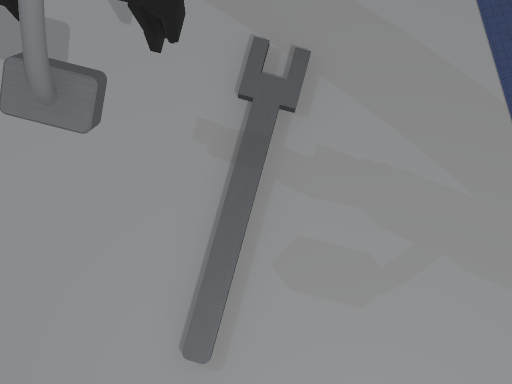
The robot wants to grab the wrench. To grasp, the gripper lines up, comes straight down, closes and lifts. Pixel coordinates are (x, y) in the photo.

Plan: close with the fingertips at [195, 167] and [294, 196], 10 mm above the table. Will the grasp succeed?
Yes
